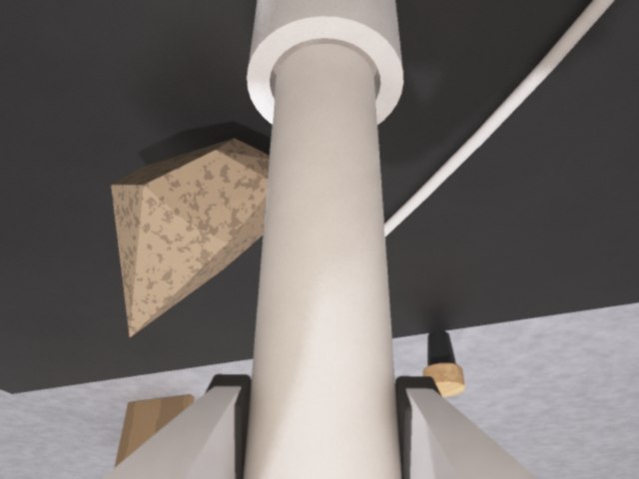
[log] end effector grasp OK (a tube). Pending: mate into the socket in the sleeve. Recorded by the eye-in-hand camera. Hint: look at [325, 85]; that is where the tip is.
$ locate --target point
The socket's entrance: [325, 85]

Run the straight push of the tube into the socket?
Yes. It's lined up and straight, so guide it straight in.

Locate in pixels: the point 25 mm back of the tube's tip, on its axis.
[324, 150]

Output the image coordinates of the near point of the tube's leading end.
[325, 43]

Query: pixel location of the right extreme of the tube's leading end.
[374, 86]

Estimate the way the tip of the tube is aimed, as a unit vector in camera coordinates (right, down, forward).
[0.01, -0.82, 0.57]

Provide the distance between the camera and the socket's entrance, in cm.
16.5 cm

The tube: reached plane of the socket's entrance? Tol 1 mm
yes

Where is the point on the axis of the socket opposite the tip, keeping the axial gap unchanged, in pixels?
[325, 86]

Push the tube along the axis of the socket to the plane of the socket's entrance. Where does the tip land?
[325, 85]

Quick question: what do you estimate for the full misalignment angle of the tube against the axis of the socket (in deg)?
0
